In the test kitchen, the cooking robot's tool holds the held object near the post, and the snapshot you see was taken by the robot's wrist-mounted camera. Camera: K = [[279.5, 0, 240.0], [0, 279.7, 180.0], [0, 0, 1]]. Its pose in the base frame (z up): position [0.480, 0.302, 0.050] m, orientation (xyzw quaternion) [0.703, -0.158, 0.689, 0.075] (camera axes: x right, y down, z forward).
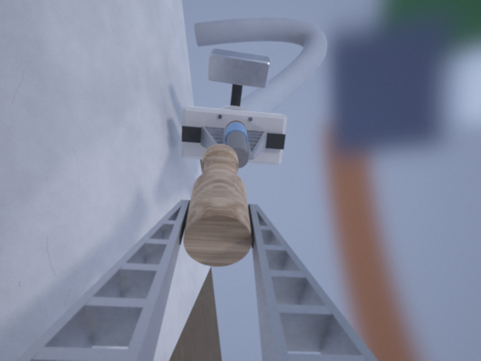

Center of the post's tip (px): [237, 158]
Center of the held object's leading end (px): [220, 160]
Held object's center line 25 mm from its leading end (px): [219, 179]
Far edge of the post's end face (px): [237, 168]
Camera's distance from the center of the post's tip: 20.9 cm
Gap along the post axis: 22.2 mm
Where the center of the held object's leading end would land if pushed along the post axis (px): [221, 149]
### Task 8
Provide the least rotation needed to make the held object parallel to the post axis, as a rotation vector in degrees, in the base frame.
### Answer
[0, -1, -5]
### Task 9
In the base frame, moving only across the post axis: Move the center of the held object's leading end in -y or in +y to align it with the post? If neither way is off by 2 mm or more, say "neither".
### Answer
-y
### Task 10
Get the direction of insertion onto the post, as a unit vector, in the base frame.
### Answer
[0.99, 0.12, -0.02]
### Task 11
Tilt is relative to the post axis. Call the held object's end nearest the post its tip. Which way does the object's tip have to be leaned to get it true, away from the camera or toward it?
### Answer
Away
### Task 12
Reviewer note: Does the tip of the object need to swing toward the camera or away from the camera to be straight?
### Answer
The tip needs to swing 5° away from the camera.
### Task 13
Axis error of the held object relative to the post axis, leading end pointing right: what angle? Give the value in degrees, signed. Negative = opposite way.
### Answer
-1
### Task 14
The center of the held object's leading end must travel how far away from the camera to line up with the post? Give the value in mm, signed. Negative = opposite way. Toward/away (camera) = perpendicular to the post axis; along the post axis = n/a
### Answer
6.9
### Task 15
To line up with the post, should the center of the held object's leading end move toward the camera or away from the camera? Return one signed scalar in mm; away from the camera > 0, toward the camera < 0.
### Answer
6.9
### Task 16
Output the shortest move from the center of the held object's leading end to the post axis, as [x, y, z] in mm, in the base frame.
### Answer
[1.2, -8.5, 11.0]
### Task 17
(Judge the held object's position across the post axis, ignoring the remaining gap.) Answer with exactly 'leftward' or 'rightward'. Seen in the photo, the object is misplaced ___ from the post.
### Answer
leftward
